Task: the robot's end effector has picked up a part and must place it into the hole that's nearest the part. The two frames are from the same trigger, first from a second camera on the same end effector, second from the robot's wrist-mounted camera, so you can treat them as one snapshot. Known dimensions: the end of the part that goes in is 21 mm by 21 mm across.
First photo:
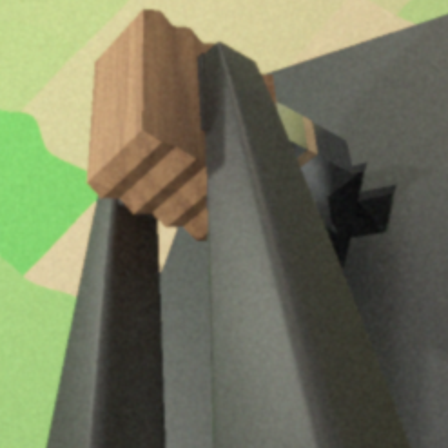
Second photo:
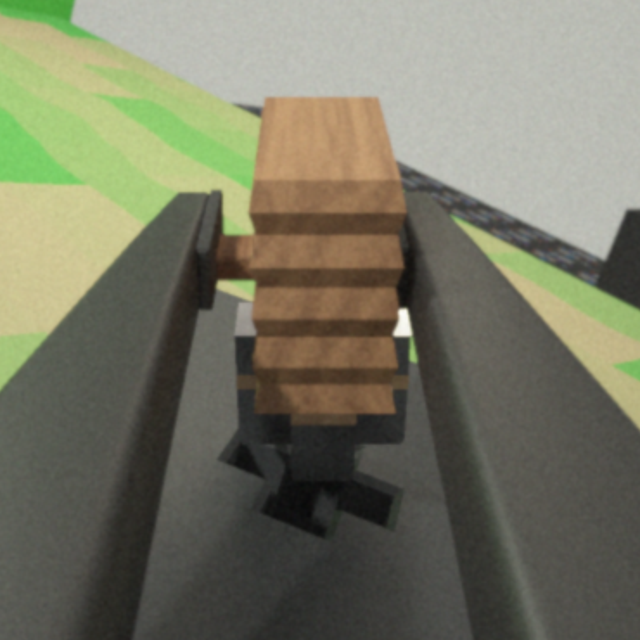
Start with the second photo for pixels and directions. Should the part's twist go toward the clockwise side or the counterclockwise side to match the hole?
clockwise

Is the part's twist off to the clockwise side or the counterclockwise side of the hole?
counterclockwise

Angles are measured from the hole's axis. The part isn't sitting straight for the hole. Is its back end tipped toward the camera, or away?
Toward

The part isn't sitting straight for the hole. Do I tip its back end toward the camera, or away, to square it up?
Away

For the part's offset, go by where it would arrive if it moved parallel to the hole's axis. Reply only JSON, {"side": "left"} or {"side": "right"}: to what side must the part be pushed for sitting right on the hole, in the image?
{"side": "right"}

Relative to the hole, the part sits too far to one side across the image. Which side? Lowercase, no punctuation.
left

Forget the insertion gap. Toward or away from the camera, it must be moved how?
Toward the camera

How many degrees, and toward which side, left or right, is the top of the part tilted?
14 degrees, left

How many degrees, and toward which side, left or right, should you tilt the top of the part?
14 degrees, right

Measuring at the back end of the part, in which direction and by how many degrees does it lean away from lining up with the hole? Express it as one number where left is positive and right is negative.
+14°
